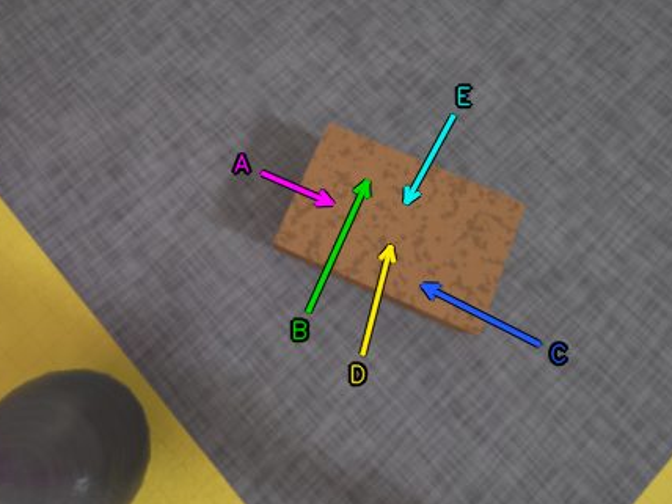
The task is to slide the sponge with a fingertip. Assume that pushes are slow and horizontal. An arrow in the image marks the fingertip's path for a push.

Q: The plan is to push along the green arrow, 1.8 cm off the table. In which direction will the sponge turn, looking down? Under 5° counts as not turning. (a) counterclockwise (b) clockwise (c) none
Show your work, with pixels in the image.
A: The push goes from (308, 310) to (366, 182).
In the image, it goes mostly up.
The center of mass is at (394, 228).
The push's line passes left of the center of mass.
Pushing up, left of the center of mass, turns it clockwise.
Answer: b
